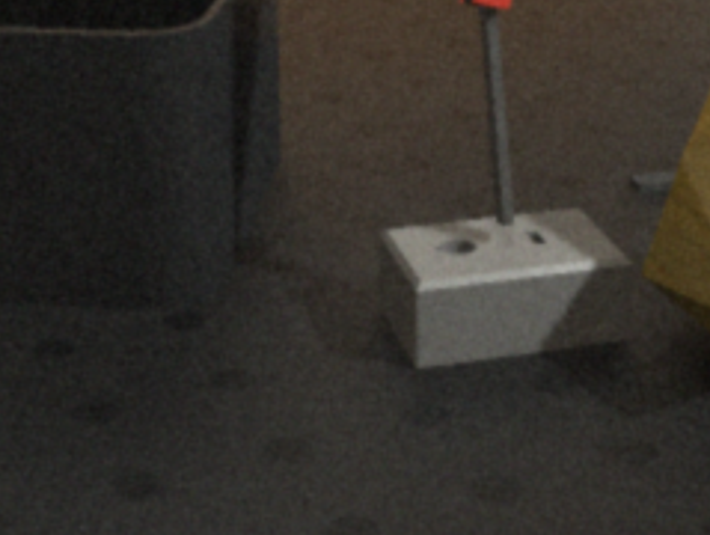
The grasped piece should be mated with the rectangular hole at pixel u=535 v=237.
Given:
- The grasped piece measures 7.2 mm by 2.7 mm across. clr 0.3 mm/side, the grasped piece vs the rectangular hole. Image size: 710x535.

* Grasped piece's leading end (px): (505, 223)
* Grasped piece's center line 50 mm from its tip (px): (489, 27)
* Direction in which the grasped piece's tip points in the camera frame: [0.08, 1.00, 0.01]
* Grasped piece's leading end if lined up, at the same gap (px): (535, 220)
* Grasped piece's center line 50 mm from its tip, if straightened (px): (508, 36)
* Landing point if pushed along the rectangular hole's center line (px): (505, 240)
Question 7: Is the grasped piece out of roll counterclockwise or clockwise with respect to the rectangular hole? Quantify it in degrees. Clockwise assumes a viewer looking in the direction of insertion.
Can't tell exactly from this view: probably between 16 degrees clockwise and 33 degrees counterclockwise. A closer look or another angle would help.
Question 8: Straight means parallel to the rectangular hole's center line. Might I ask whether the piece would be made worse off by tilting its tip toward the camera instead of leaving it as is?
Yes
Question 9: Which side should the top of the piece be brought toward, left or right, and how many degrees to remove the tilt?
Right, 6°
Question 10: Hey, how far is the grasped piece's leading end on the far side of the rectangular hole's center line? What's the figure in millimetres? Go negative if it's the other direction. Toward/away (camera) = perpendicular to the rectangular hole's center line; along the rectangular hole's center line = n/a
-2.6
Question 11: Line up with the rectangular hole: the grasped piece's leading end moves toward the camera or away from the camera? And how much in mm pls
Away, 2.6 mm
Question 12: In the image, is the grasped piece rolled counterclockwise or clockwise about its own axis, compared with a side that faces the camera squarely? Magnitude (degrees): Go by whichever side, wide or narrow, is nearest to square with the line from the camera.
Hard to tell from this view: somewhere between 1 degree clockwise and 47 degrees counterclockwise. I'd look again from closer, or from another side.
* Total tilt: 16 degrees
